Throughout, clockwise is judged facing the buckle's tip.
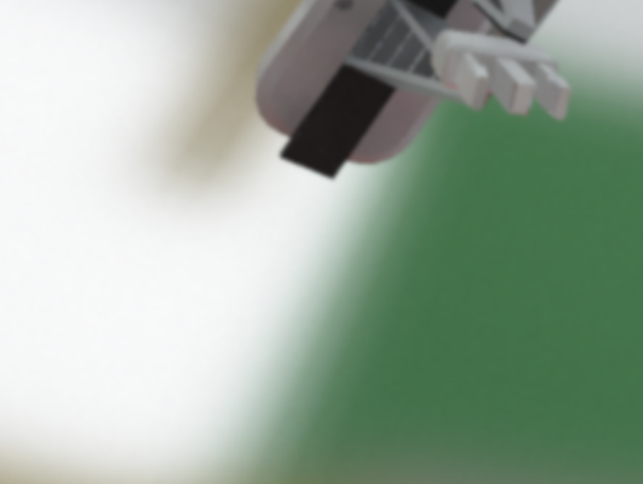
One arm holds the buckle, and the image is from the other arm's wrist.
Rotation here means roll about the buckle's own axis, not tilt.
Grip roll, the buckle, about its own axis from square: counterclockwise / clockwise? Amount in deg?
20 degrees counterclockwise
